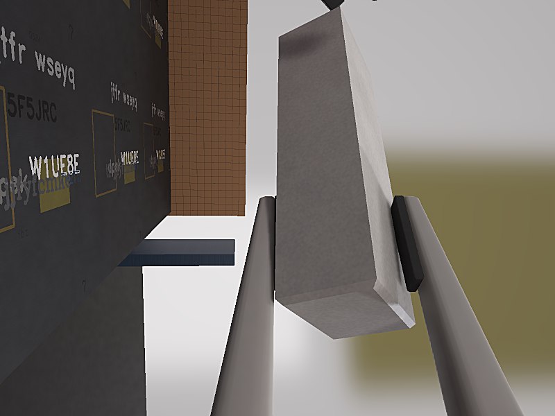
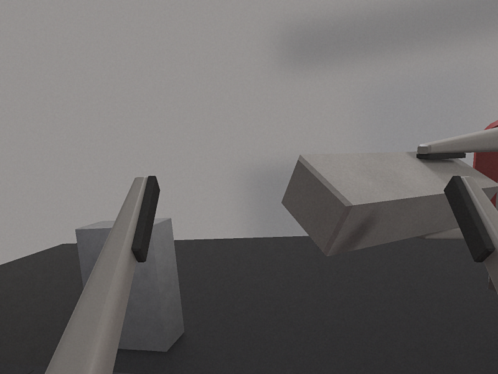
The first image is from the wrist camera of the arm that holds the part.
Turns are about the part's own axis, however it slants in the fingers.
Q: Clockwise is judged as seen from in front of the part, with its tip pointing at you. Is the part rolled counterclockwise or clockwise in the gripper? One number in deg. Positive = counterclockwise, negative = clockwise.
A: -29

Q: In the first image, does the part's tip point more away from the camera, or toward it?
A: away
